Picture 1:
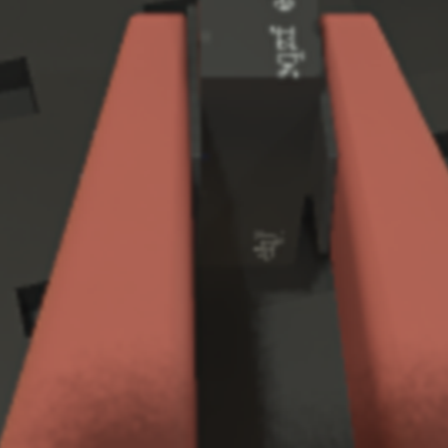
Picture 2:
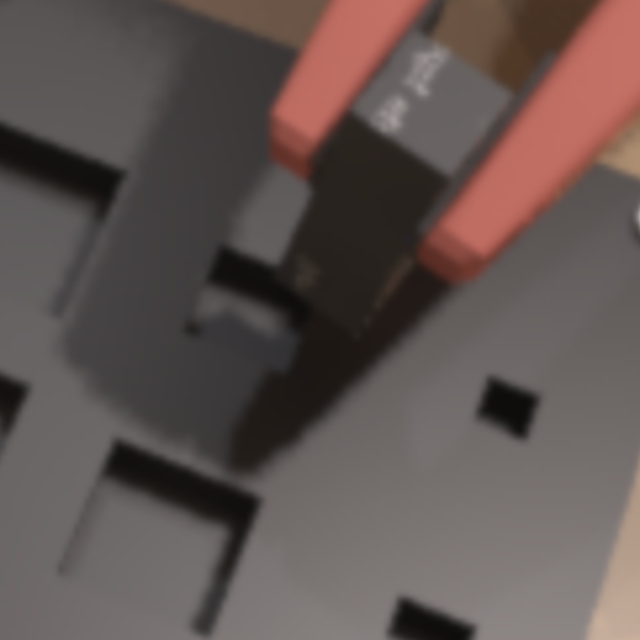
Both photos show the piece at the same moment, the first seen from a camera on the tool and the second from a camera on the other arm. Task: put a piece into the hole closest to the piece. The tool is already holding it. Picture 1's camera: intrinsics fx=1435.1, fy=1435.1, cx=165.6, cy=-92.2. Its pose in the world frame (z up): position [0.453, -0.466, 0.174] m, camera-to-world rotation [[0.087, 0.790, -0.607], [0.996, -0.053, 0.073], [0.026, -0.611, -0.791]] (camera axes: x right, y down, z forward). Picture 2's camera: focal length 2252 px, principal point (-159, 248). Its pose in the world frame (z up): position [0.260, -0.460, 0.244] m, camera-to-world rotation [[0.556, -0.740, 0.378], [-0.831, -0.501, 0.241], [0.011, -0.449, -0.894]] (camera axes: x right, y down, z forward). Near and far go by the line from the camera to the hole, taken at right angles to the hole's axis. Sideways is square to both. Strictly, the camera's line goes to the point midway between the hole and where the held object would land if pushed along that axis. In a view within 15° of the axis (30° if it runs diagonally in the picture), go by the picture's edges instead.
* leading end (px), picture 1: (242, 220)
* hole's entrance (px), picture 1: (289, 249)
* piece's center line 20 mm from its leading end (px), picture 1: (250, 129)
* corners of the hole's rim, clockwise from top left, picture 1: (225, 214), (321, 192), (355, 285), (254, 309)
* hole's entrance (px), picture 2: (253, 307)
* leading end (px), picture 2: (342, 269)
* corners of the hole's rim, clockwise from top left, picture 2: (220, 242), (323, 283), (287, 374), (183, 332)
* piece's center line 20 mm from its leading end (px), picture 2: (385, 189)
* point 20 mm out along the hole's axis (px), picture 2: (286, 228)
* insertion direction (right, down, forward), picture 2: [-0.01, 0.45, 0.89]
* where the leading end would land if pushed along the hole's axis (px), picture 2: (317, 323)
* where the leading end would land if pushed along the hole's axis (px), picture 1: (234, 271)
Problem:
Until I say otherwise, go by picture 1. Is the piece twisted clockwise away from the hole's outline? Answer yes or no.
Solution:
Yes
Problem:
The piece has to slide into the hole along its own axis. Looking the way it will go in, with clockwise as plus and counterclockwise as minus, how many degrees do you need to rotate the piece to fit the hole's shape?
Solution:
-15°
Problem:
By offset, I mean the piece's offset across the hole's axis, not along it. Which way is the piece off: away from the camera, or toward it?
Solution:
toward
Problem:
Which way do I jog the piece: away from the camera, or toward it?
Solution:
away
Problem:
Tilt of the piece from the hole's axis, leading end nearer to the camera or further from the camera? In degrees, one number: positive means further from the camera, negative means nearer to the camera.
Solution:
-1
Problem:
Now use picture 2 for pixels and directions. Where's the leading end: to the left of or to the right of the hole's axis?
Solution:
right
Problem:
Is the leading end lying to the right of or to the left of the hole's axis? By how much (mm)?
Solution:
7.3 mm right
